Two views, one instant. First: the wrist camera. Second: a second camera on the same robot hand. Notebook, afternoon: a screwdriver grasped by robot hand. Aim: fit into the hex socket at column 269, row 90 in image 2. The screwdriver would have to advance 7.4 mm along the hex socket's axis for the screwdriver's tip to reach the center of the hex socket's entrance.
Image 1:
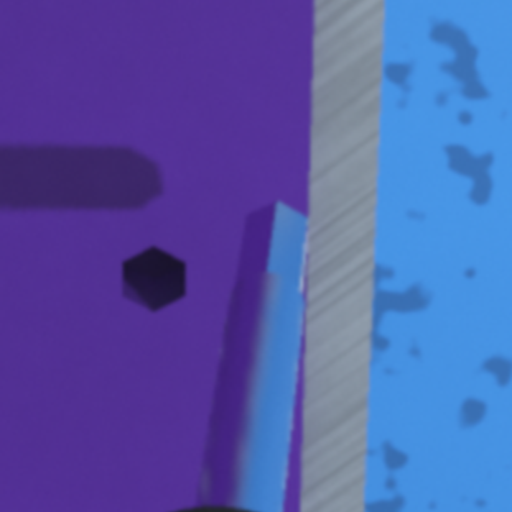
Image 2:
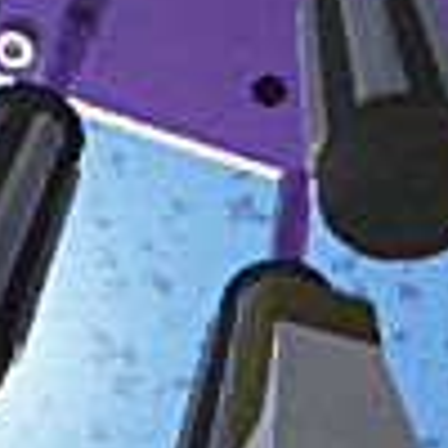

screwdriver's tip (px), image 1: [277, 229]
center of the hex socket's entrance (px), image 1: [153, 279]
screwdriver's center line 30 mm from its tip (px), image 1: [241, 487]
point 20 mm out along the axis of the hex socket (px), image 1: [153, 406]
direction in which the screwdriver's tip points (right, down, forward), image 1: [0.16, -0.45, 0.88]
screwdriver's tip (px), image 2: [295, 181]
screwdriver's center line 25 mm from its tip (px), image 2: [287, 254]
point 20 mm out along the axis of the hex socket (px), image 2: [268, 156]
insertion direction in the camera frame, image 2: [0.05, -0.33, 0.94]
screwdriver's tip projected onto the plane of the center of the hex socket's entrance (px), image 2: [294, 157]
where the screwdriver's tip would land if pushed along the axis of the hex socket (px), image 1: [271, 189]

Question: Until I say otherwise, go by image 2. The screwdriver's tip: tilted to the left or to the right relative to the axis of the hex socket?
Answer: right

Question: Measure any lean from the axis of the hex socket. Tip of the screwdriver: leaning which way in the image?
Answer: Right

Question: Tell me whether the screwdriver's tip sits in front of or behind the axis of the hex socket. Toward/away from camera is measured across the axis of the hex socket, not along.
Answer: behind

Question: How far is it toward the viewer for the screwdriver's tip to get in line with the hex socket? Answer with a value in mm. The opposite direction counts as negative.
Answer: +11.2

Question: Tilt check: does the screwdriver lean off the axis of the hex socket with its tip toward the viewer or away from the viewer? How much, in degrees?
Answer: away, 9°

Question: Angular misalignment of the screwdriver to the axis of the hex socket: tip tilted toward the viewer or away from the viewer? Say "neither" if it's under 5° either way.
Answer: away
